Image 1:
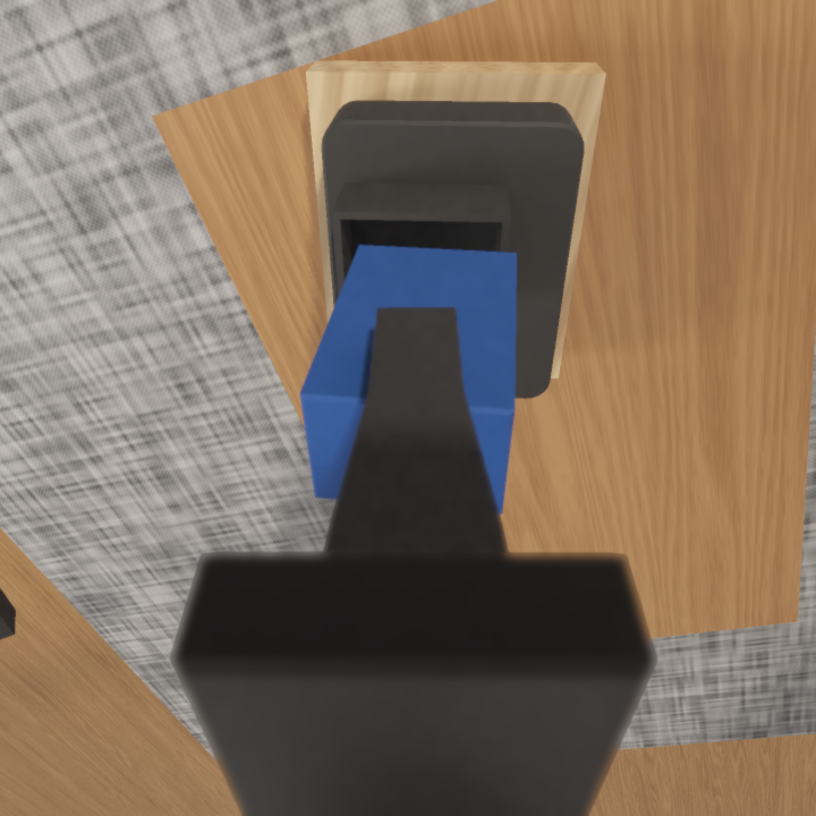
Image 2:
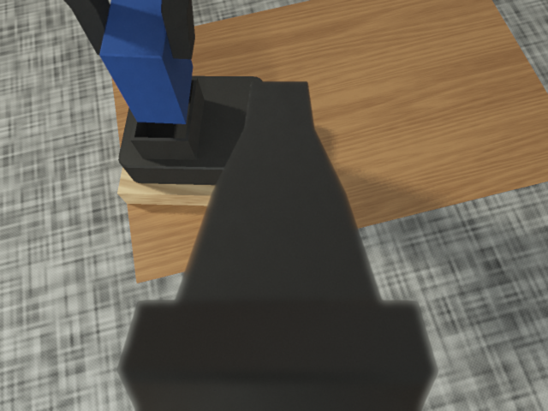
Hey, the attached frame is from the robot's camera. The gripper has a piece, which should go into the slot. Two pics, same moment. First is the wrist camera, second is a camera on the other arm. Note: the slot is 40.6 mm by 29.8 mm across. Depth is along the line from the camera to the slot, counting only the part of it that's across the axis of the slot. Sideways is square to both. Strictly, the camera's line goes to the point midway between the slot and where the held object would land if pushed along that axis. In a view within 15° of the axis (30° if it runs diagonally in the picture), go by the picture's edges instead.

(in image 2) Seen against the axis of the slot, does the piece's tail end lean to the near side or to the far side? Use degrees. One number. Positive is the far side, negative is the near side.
-5

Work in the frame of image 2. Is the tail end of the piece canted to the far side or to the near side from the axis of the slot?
Near side

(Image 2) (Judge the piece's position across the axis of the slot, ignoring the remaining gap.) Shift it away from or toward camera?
Toward
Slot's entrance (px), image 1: (420,275)
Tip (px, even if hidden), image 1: (436,296)
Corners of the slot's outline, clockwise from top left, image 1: (340,219), (502,222), (493,327), (347,323)
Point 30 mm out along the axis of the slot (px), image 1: (413,333)
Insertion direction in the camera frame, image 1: [0.06, -0.60, 0.80]
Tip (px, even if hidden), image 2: (166,94)
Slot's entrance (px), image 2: (164,108)
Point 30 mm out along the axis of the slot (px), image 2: (148,74)
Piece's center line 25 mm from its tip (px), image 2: (155,67)
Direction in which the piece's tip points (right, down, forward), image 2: [-0.01, 0.32, 0.95]
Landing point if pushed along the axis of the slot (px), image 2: (169,101)
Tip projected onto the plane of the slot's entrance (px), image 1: (437,284)
